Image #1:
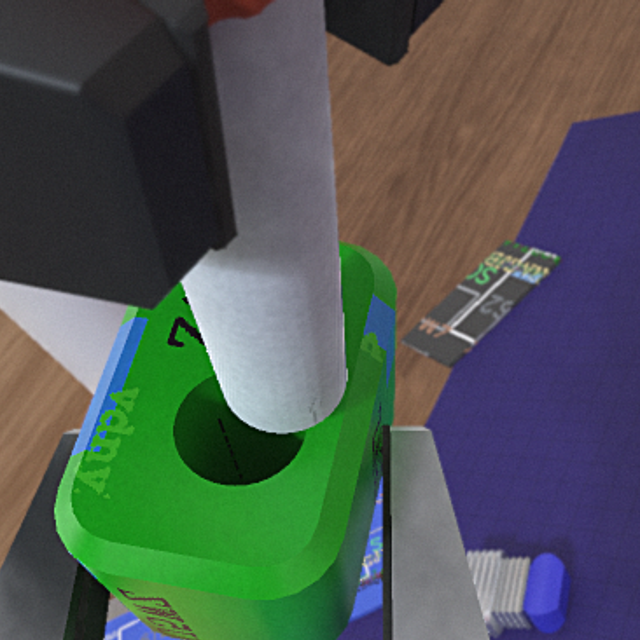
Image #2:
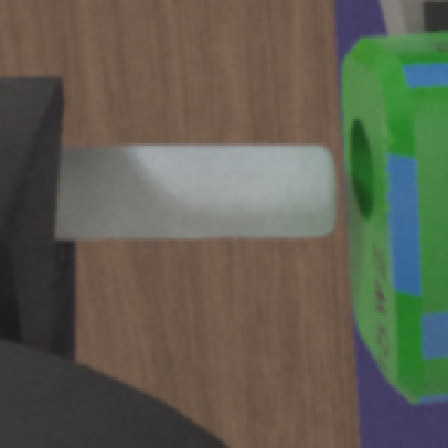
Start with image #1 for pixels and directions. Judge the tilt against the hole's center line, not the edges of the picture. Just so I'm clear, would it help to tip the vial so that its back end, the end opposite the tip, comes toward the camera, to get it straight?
No
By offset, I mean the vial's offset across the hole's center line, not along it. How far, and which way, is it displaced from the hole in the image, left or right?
5 mm right
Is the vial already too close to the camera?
No
